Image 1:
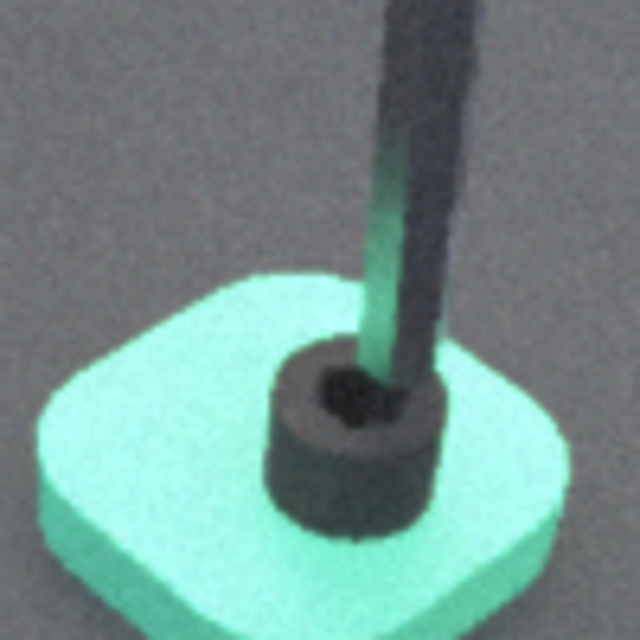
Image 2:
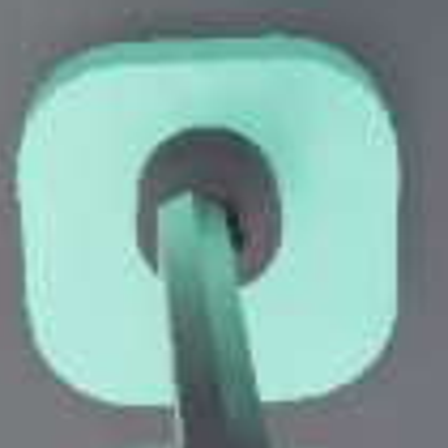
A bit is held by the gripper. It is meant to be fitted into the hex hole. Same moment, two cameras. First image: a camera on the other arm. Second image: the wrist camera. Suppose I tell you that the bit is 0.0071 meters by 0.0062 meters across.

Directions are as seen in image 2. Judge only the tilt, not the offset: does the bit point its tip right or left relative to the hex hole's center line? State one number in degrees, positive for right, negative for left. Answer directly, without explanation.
-2.7
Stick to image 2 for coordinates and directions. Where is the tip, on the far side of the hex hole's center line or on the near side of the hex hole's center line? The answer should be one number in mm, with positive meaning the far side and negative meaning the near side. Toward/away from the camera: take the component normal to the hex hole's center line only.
-1.9
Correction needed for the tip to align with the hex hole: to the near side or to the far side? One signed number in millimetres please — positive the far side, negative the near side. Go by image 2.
1.9
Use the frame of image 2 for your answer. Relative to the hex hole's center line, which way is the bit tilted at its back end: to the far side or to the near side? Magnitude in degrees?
Far side, 1.0 degrees
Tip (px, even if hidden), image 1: (400, 361)
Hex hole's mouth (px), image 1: (361, 394)
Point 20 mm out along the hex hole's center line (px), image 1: (390, 194)
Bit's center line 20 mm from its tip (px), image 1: (420, 159)
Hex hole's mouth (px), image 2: (209, 228)
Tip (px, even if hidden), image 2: (189, 224)
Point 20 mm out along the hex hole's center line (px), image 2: (213, 314)
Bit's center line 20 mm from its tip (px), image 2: (203, 315)
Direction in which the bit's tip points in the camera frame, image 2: [-0.07, -0.41, 0.91]
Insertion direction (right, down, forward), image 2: [-0.02, -0.39, 0.92]
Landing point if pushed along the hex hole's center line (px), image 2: (189, 210)
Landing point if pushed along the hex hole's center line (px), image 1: (394, 396)
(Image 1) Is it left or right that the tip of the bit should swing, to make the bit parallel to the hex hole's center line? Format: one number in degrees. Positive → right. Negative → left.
-2.4
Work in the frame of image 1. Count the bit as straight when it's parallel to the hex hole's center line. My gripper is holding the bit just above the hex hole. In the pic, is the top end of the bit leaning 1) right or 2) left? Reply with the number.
2
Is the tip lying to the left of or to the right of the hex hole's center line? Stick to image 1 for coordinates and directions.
Right
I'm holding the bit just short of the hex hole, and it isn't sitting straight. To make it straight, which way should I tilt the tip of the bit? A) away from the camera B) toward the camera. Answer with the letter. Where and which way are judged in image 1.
B
